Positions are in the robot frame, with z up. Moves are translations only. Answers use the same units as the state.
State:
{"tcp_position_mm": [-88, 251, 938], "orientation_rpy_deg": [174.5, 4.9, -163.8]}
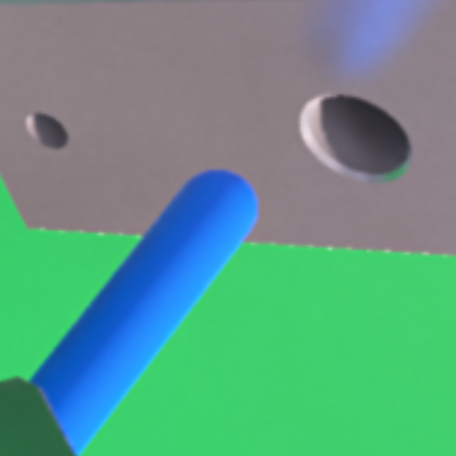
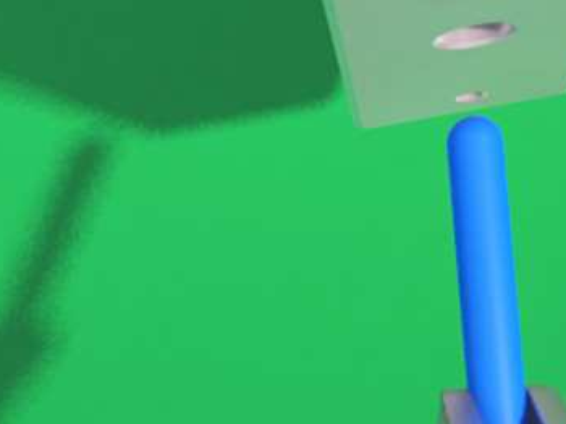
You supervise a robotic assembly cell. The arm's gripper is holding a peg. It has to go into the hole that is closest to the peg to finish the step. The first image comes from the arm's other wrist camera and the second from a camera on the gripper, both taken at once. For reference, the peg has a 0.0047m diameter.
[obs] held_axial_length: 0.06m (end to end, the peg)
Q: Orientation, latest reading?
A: [174.5, 4.9, -163.8]
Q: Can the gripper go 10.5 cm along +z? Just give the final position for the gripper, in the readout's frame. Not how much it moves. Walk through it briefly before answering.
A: Now at [-88, 251, 938]
Move by [0, 0, 105]
x: -88 + 0 = -88
y: 251 + 0 = 251
z: 938 + 105 = 1043
Final answer: [-88, 251, 1043]
